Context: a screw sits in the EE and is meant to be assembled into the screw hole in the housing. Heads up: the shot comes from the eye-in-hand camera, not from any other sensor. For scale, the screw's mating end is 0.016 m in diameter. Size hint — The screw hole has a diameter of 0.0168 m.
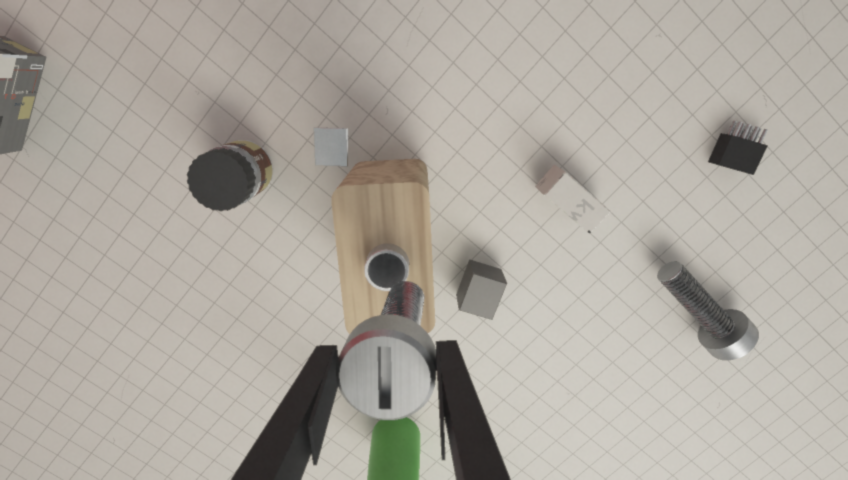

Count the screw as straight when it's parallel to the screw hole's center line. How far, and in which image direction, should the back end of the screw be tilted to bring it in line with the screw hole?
4.3° to the right
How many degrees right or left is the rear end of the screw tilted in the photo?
4.3° left.
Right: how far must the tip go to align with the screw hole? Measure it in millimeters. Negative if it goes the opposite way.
-9.9
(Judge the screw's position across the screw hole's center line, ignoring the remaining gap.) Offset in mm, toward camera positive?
-6.5 mm
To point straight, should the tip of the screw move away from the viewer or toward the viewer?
toward
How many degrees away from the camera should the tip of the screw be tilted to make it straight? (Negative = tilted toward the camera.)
-3.0°
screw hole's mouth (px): (386, 270)
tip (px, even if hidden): (406, 297)
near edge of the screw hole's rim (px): (388, 253)
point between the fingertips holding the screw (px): (387, 359)
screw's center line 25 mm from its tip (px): (399, 321)
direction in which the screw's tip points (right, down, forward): [0.06, -0.25, 0.97]
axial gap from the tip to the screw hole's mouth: 11.4 mm
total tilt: 5.2 degrees
